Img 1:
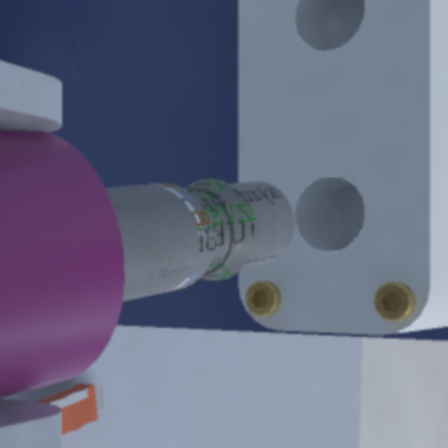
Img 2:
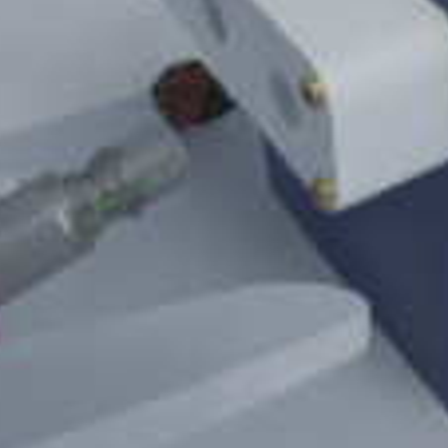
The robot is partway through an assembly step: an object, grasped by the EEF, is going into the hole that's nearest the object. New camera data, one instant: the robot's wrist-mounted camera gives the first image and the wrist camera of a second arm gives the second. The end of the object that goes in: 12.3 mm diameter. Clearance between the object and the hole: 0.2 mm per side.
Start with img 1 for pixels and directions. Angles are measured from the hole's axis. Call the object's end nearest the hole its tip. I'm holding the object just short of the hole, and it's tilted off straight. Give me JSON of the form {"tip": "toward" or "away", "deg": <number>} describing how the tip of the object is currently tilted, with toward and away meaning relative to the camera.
{"tip": "toward", "deg": 5}

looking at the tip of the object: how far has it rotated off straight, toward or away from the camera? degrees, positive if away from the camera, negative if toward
-5°

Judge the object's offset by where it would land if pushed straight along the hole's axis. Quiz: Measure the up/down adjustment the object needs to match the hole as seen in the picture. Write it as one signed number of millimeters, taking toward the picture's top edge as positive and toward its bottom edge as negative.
+2.2 mm

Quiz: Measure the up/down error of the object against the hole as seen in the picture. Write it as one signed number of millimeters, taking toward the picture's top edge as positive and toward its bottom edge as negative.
-2.2 mm

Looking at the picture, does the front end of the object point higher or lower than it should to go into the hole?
higher

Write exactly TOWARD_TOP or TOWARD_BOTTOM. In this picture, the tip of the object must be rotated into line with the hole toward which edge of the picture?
TOWARD_BOTTOM
